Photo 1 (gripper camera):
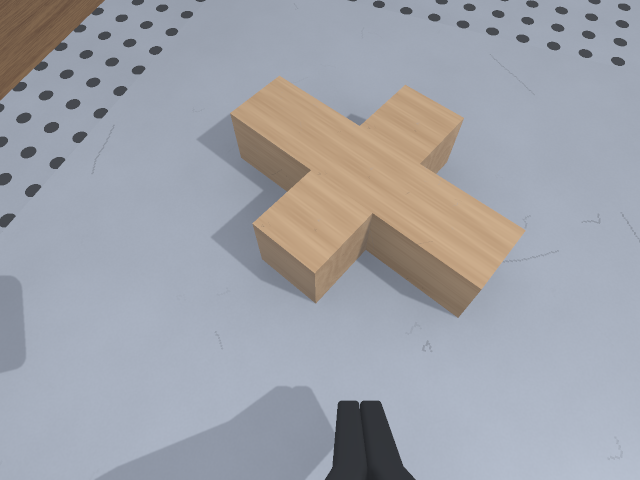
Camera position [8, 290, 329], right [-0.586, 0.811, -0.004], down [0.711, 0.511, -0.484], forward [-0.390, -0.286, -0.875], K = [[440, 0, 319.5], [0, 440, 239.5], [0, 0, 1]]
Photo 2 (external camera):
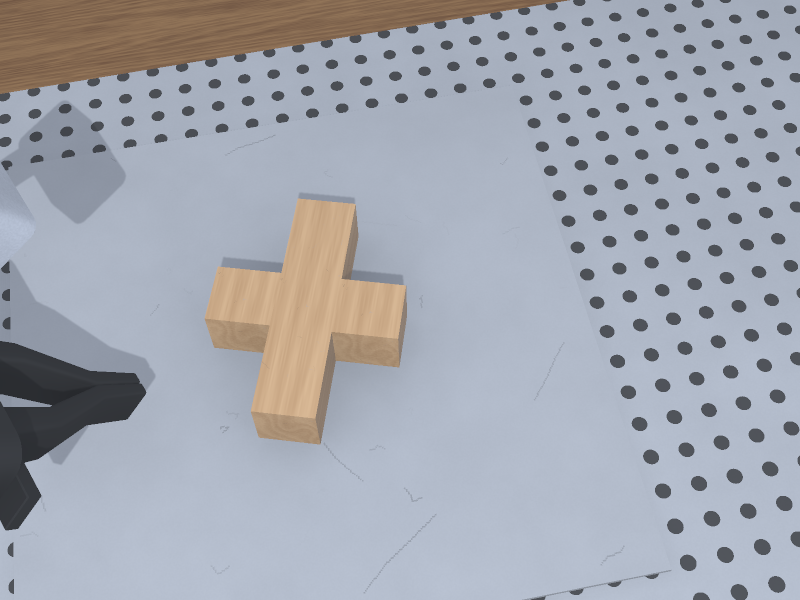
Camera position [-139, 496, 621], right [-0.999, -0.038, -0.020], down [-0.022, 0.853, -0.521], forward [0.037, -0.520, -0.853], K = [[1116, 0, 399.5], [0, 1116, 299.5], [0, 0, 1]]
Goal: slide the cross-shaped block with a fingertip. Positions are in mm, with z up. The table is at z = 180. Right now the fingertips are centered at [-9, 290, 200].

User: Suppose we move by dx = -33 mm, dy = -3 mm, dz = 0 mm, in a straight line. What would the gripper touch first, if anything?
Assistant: Nothing
